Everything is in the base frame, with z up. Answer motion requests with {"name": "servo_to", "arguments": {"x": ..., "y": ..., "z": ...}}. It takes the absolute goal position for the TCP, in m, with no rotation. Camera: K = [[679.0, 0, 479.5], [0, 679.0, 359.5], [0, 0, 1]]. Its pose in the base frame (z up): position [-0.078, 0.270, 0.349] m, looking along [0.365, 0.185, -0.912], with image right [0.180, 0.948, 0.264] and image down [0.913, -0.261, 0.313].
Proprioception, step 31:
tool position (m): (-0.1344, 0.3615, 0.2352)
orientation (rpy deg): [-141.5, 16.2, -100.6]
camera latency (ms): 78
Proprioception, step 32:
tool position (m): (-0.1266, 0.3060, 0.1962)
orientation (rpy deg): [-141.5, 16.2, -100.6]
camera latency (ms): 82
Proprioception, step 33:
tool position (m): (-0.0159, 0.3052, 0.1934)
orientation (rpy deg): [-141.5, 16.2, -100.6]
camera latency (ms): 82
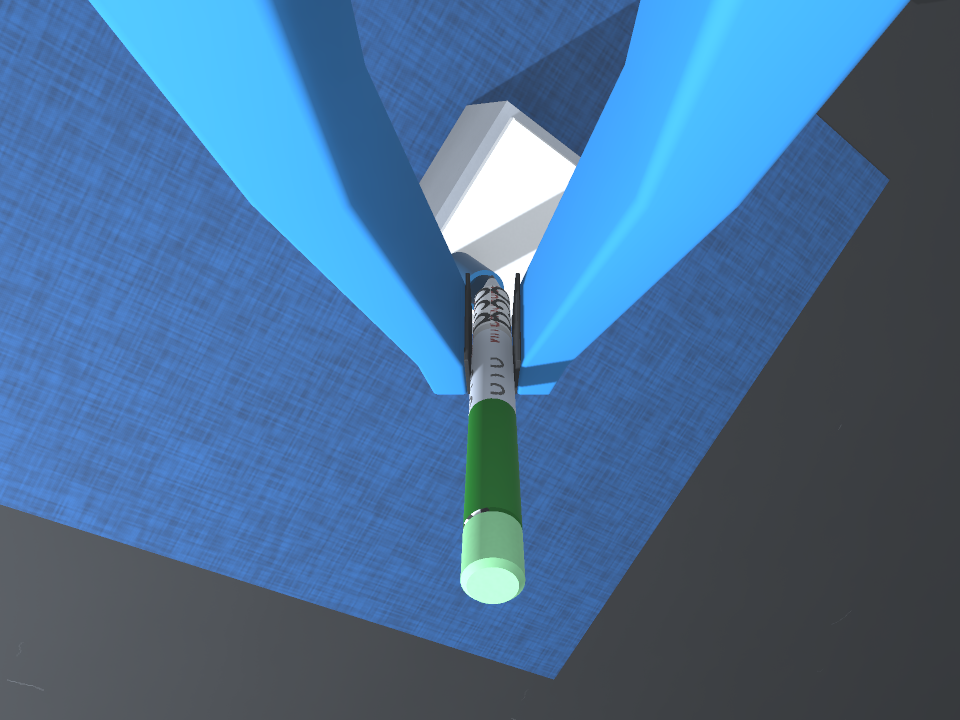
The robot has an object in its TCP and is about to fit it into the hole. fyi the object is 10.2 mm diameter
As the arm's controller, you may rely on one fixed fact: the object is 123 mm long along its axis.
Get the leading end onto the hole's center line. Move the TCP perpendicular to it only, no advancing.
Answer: {"name": "servo_to", "arguments": {"x": -0.0112, "y": 0.3023, "z": 0.1934}}
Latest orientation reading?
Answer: [-141.5, 16.2, -100.6]
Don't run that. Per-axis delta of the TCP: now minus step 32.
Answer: (0.1107, -0.0008, -0.0028)
